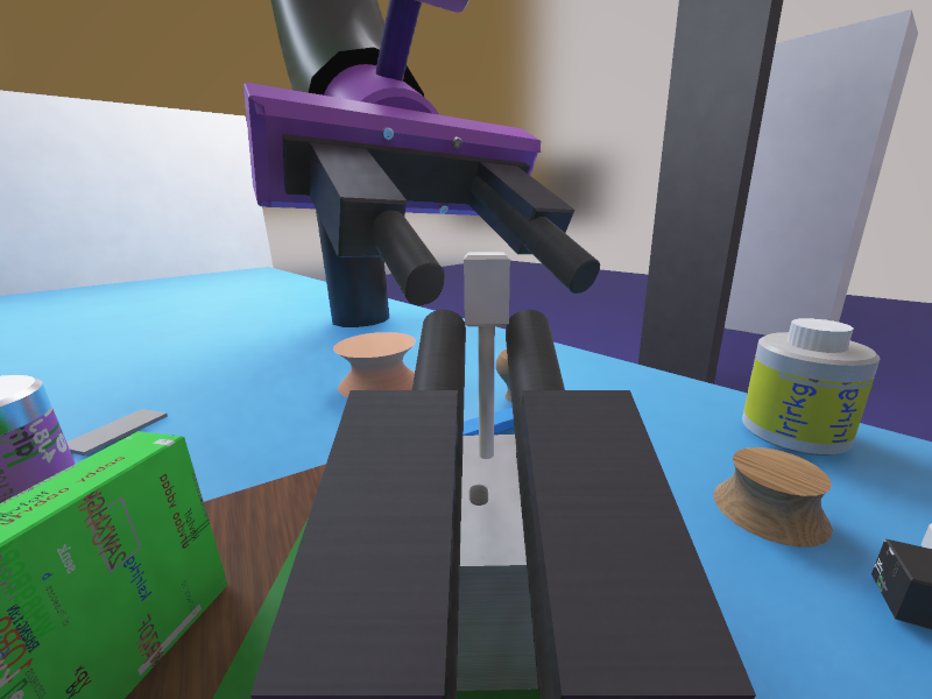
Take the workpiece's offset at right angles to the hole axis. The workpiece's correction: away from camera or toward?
Toward the camera.
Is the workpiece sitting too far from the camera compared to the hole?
Yes
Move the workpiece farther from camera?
No
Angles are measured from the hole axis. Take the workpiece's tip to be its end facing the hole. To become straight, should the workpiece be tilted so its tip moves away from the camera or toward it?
It should be tilted so its tip moves away from the camera.
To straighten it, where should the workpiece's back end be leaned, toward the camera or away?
It should be leaned toward the camera.
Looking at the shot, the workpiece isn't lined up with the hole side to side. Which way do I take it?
Left
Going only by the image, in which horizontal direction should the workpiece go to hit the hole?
Leftward
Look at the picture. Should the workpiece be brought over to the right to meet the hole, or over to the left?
left
